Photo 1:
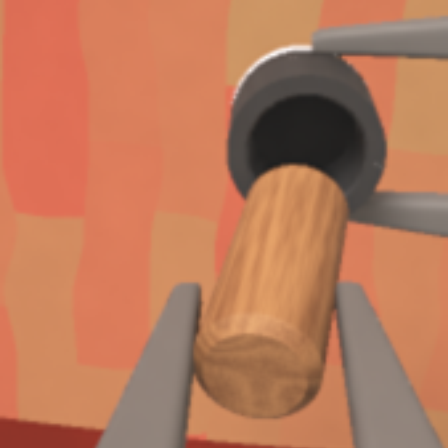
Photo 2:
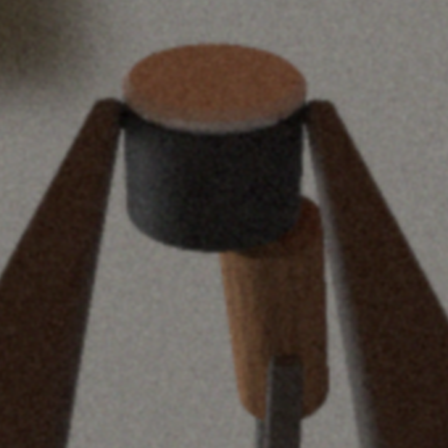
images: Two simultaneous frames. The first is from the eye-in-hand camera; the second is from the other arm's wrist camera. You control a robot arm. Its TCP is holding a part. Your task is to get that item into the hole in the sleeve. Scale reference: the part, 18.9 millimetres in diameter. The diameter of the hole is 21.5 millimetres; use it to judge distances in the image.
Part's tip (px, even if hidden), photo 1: (298, 207)
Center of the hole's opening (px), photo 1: (306, 153)
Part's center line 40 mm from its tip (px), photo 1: (265, 335)
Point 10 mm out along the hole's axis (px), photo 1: (309, 172)
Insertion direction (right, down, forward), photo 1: [-0.05, -0.40, 0.92]
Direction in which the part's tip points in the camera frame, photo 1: [0.10, -0.48, 0.87]
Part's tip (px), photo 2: (269, 214)
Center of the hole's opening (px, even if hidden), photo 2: (213, 204)
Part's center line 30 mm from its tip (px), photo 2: (278, 330)
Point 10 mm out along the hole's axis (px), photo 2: (213, 252)
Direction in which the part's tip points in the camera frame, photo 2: [-0.08, -0.86, -0.51]
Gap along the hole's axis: 2.9 mm
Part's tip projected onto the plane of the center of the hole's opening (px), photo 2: (269, 200)
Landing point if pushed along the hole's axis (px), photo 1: (297, 201)
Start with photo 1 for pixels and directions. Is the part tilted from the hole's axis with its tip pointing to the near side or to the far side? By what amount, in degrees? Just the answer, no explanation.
Near side, 5°
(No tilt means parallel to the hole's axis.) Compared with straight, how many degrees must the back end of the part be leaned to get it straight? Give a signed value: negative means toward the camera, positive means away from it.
-5°
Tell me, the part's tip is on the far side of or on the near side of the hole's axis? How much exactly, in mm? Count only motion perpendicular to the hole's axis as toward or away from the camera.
Far side, 9.3 mm
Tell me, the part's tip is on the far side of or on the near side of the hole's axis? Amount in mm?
Far side, 9.3 mm
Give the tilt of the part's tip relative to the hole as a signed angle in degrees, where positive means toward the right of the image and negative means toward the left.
+9°
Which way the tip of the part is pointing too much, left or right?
It points too much to the right.
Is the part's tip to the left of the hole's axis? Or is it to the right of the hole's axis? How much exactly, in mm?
Left, 2.5 mm
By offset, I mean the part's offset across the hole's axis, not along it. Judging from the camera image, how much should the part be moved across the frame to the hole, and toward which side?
2.5 mm toward the right
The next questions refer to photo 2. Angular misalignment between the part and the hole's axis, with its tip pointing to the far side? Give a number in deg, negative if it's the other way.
-9
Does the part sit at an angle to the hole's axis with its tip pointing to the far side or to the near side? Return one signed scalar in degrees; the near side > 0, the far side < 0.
9
